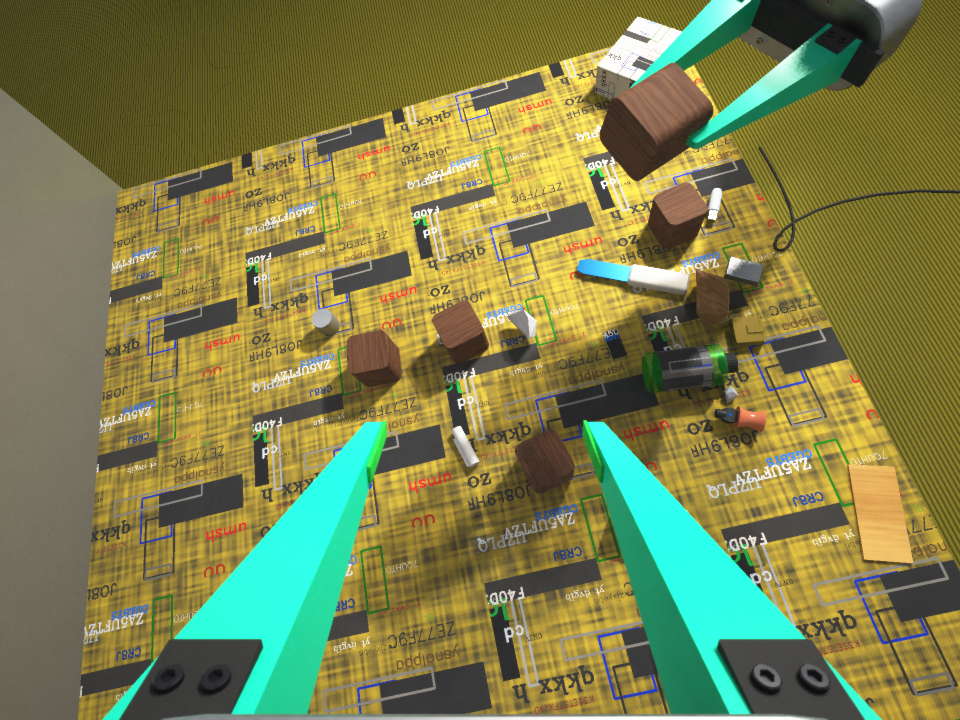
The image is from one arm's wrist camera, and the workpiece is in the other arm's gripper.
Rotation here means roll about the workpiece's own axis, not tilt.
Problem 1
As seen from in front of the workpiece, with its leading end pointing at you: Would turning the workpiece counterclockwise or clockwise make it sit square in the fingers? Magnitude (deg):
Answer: Counterclockwise, 12.8 deg
